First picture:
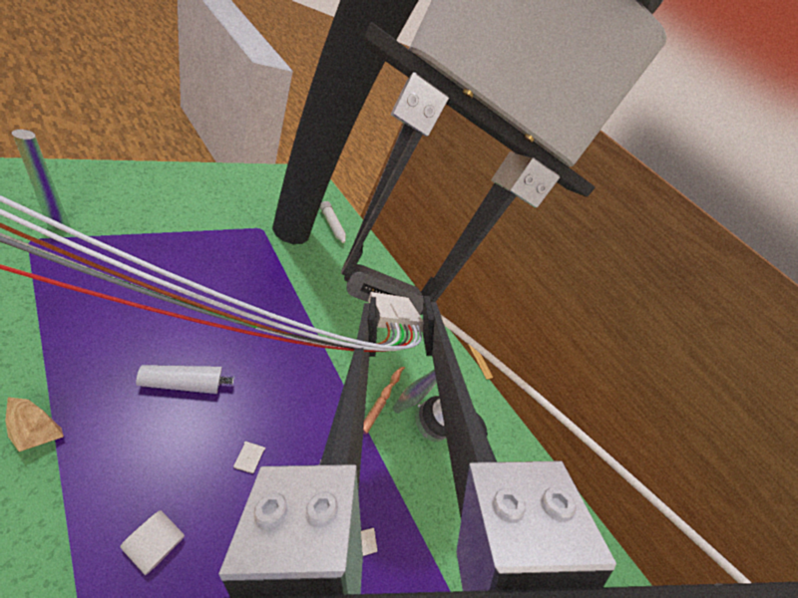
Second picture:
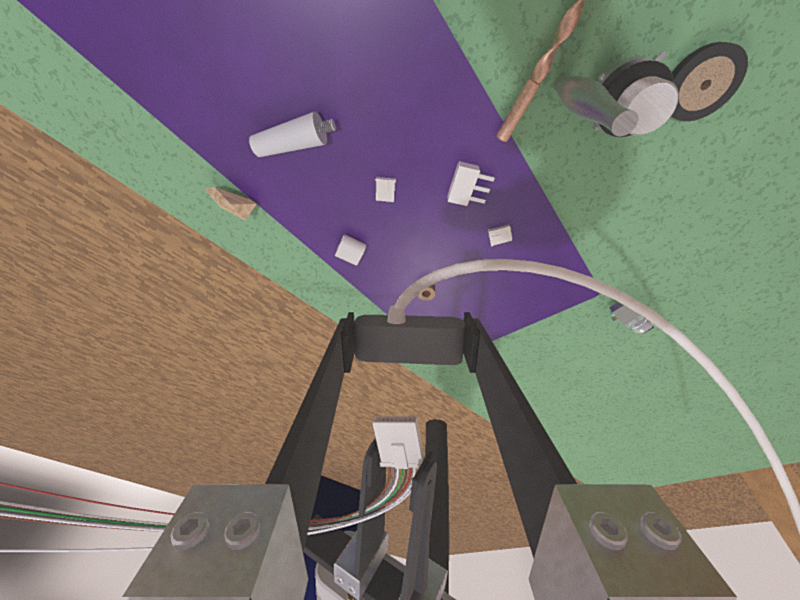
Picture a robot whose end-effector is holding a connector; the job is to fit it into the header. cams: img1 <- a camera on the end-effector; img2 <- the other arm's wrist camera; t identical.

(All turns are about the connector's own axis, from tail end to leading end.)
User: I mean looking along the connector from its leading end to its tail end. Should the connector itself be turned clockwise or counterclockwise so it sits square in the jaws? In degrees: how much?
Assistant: Clockwise, 17°

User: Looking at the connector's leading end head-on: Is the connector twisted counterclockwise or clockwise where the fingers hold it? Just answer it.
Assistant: Counterclockwise

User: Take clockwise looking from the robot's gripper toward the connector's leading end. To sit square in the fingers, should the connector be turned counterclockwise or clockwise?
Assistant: Counterclockwise

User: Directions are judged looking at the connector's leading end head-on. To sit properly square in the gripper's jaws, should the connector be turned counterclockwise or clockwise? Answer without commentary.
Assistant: Clockwise
